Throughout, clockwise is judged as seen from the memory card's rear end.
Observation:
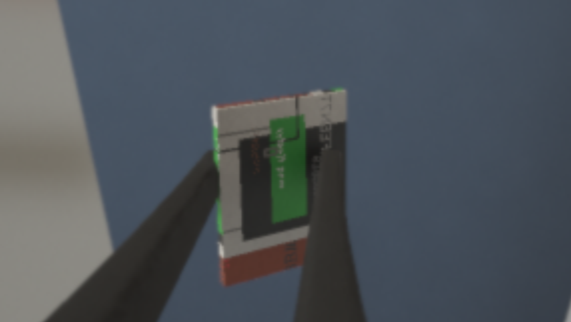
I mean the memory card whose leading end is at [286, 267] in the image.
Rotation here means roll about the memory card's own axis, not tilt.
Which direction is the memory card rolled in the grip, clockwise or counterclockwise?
Counterclockwise
